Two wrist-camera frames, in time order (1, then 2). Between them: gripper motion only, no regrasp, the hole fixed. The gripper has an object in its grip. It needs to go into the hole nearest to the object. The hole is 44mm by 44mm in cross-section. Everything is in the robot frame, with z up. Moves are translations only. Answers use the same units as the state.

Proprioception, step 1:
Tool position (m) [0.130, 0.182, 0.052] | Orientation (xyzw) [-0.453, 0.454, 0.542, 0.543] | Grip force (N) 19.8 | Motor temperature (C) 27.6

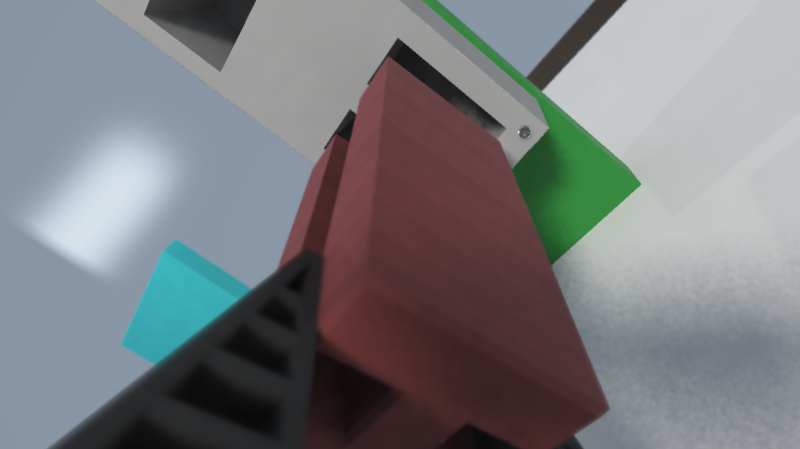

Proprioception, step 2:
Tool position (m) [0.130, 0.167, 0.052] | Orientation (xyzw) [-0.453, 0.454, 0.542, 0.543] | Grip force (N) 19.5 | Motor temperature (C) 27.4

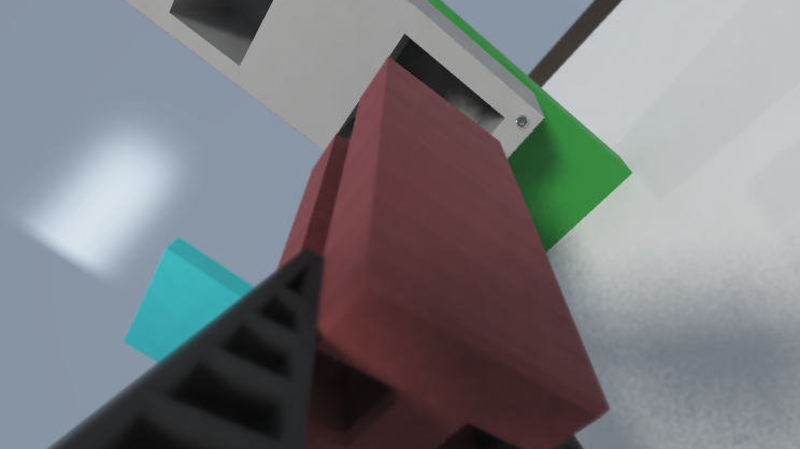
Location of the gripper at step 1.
[0.130, 0.182, 0.052]

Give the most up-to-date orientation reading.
[-0.453, 0.454, 0.542, 0.543]
